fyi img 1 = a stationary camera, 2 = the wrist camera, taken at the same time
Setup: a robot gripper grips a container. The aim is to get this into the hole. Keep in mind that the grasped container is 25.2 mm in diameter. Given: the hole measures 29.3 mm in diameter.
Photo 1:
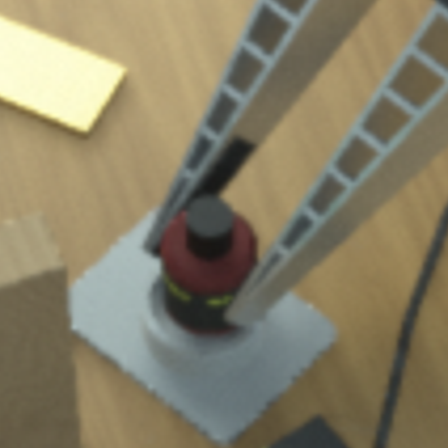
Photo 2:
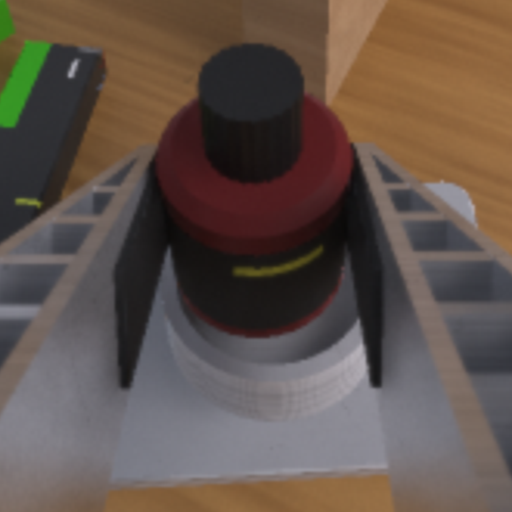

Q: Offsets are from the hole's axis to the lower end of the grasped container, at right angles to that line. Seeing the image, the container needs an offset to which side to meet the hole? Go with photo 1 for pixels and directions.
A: The left

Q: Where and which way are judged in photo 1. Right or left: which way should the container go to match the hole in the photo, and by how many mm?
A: Left, 1.4 mm

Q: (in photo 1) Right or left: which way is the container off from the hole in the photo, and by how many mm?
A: Right, 1.4 mm

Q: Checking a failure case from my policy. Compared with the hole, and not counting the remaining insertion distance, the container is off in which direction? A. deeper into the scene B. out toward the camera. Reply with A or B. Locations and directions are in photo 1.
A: B
